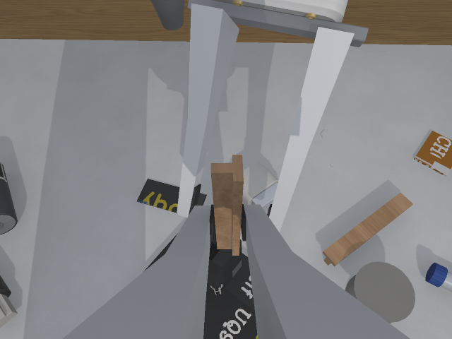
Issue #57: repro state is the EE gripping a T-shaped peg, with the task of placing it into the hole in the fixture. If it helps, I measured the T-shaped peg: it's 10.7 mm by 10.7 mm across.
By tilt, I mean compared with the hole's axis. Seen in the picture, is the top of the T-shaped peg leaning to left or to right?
right

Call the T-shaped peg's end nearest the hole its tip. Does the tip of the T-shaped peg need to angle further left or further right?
Further right

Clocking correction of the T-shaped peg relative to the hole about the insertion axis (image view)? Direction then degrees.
CW 39 deg

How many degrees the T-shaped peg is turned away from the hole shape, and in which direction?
39° counterclockwise

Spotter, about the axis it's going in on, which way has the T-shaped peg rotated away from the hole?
Counterclockwise

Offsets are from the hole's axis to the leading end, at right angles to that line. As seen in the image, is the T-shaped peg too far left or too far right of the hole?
Too far right

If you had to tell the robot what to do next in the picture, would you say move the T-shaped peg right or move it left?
I'd say move it left.

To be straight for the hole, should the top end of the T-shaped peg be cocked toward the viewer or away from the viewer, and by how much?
Toward the viewer, 2°

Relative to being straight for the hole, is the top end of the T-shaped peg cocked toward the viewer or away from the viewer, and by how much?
Away from the viewer, 2°

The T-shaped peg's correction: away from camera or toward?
Away from the camera.

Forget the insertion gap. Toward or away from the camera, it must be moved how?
Away from the camera
